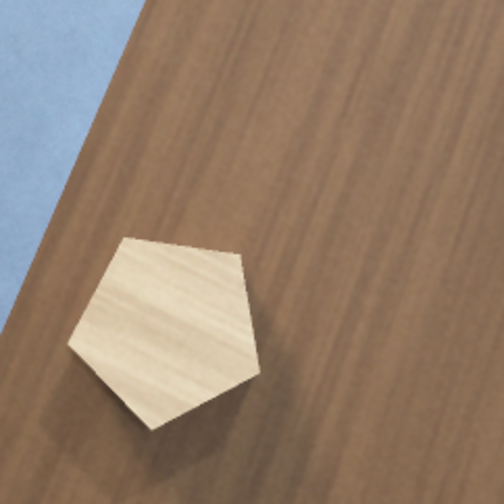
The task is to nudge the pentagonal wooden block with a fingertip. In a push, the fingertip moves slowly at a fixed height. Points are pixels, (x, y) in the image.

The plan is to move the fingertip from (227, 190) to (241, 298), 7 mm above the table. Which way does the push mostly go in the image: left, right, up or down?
down

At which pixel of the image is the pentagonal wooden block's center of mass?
(172, 327)

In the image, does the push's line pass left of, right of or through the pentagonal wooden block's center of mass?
Right of it

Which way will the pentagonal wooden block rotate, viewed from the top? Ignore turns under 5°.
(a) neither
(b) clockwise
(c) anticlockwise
b
